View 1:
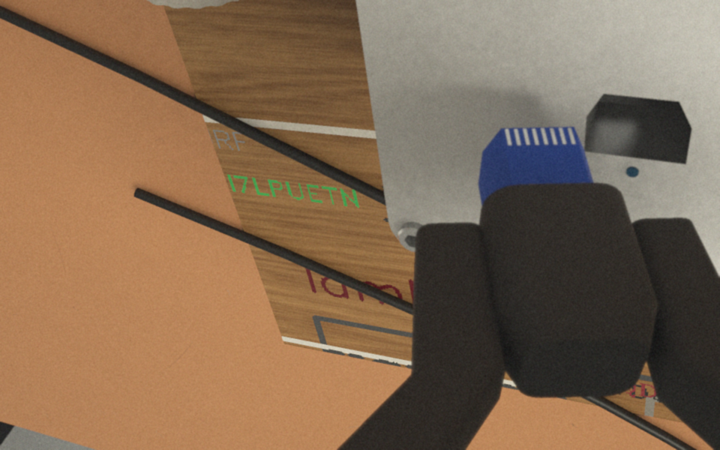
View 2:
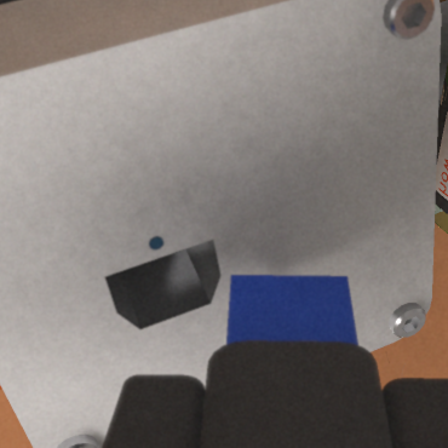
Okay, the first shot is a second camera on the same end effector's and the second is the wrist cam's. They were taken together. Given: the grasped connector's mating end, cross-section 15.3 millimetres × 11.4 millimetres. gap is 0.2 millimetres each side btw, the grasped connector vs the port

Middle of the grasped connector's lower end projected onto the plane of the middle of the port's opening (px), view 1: [546, 113]
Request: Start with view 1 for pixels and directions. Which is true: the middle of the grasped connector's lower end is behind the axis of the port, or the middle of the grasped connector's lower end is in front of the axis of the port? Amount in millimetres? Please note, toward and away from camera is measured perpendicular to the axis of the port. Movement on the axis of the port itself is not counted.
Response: 1.5 mm behind
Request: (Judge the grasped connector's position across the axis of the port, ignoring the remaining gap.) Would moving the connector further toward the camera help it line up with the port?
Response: Yes
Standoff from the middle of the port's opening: 10.5 mm
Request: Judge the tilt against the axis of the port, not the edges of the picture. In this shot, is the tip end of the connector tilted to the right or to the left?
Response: It's tilted to the left.
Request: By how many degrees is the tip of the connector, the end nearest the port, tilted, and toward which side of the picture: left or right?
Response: 22° to the left
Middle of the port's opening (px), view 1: [637, 128]
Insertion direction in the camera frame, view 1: [0.35, -0.68, 0.64]
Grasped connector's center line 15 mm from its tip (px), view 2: [291, 395]
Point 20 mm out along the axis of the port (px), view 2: [211, 395]
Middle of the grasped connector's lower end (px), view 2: [288, 306]
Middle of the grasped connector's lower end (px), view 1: [531, 155]
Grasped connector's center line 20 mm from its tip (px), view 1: [555, 255]
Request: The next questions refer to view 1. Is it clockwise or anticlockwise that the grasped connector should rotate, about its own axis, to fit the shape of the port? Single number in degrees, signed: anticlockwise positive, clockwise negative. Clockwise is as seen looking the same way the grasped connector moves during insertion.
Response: 8
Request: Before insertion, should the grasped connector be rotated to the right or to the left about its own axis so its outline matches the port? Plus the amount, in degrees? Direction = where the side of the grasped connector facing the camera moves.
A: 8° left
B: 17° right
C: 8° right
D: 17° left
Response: A
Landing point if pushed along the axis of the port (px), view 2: [260, 260]
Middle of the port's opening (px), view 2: [168, 288]
